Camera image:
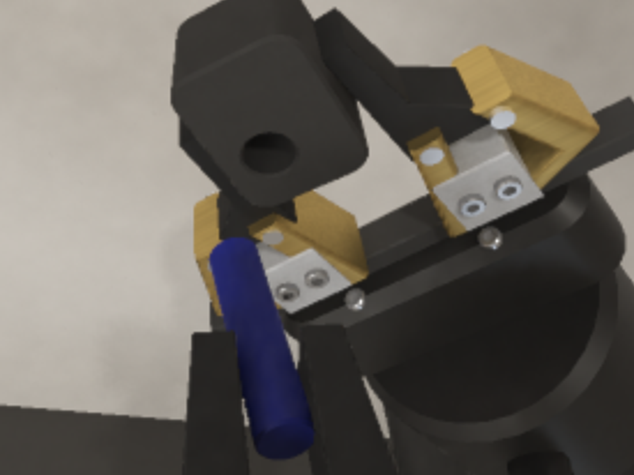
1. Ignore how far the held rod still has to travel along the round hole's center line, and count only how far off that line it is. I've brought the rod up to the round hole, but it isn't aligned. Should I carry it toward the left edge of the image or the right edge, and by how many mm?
The right edge, 6.8 mm
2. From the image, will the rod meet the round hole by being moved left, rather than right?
No
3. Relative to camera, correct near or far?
Far
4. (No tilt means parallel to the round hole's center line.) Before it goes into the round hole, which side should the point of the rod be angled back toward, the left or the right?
It should be angled back toward the right.
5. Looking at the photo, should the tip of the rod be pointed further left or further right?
It should be pointed further right.
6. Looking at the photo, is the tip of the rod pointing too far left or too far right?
It's pointing too far left.
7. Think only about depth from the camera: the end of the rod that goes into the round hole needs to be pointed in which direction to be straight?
Toward the camera
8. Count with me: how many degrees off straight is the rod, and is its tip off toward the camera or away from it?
3.0 degrees, away from the camera.
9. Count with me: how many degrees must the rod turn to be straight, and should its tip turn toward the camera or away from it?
3.0 degrees, toward the camera.
